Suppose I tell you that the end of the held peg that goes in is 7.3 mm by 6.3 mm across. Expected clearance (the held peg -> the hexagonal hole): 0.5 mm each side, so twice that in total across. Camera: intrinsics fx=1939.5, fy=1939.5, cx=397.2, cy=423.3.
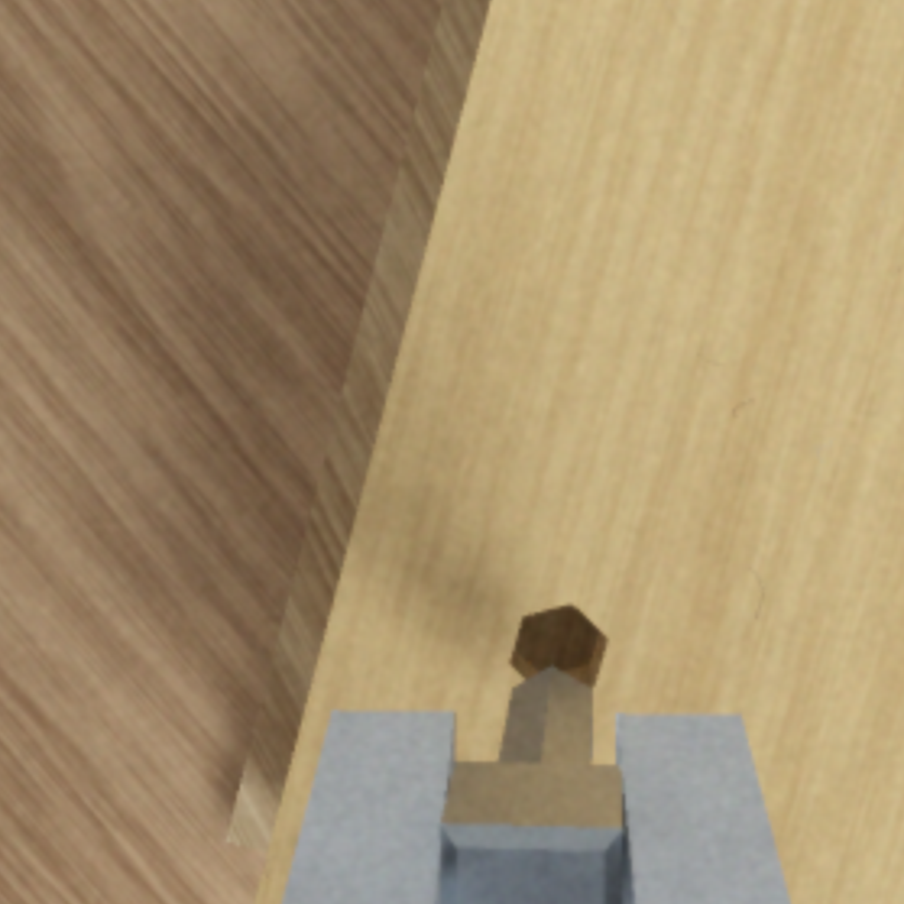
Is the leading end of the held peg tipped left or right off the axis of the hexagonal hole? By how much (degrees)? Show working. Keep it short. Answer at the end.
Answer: Leading end at [552, 710]
30 mm back along its center line: [539, 833]
If it were straight, that would be at [570, 846]
The difference has a component of 29.0 px left
At about 15.89 px/mm, that's 29.0 / 15.89 = 1.8 mm
Its back end leans asin(1.8 / 30) = 3° that way, so its leading end points right
Answer: 3° right

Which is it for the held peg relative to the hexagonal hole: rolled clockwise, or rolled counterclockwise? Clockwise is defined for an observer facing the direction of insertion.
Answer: counterclockwise

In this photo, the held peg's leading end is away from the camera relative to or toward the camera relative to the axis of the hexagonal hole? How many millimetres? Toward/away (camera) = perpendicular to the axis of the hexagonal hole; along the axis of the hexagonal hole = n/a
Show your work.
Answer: Leading end at [552, 710], hexagonal hole at [558, 651]
Gap along the axis ≈ 6.8 mm
Pushed straight in, it lands at [549, 686]
Its miss has a component of 33.1 px away from the camera
Scale that way ≈ 11.92 px/mm
Offset = 33.1 / 11.92 = 2.8 mm
Answer: 2.8 mm away

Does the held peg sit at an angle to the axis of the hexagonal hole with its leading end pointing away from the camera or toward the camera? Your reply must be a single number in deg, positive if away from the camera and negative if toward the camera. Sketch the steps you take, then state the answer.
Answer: If it were straight, the held peg would be seen about 17° from end-on
It's seen about 15° from end-on
Its back end leans 17 - 15 = 2° toward the camera, so its leading end points away from the camera
Answer: 2

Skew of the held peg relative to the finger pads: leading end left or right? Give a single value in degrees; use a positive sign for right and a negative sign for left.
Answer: 2

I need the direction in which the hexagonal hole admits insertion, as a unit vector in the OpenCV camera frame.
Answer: [0.04, -0.14, 0.99]

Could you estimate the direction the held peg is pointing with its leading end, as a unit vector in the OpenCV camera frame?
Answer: [0.11, -0.11, 0.99]

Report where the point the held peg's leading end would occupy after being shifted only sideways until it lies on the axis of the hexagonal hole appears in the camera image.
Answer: [562, 673]
